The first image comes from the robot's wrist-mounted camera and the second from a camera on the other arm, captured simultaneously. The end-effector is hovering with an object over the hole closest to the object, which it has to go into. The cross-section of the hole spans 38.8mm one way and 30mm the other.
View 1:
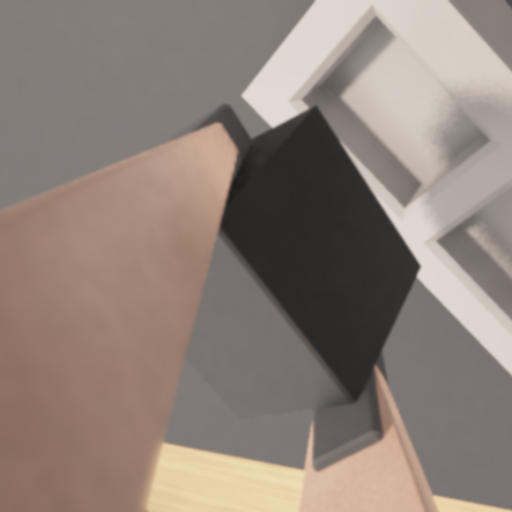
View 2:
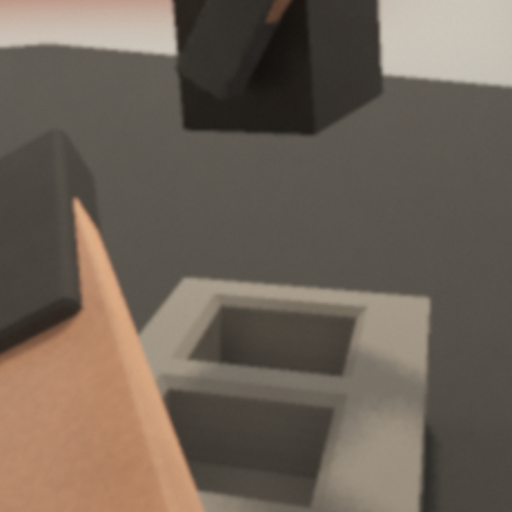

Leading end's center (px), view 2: [286, 112]
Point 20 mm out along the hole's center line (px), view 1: [358, 156]
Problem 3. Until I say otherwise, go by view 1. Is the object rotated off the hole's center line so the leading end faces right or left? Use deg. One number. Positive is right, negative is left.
-1
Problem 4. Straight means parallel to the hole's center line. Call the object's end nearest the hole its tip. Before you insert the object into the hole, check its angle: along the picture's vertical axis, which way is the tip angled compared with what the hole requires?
Up
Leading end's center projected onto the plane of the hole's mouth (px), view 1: [396, 120]
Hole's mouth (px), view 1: [388, 122]
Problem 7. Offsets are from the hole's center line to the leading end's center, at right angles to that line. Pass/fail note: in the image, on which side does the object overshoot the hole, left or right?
Right
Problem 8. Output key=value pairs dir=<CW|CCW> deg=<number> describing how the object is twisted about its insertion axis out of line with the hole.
dir=CW deg=16
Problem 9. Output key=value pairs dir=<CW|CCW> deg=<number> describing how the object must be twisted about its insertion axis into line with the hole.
dir=CCW deg=16
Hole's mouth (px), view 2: [275, 330]
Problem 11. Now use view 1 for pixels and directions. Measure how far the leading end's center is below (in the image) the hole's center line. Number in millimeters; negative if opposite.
-1
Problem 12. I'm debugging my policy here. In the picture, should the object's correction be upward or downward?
Downward
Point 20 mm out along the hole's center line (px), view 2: [276, 237]
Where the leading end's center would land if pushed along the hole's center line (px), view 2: [283, 333]
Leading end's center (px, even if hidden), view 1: [317, 210]
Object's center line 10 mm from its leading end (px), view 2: [282, 63]
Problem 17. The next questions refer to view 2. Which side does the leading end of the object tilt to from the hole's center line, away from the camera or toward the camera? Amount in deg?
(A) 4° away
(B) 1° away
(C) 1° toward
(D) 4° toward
A
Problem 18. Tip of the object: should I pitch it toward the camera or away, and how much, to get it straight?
Toward, 4°
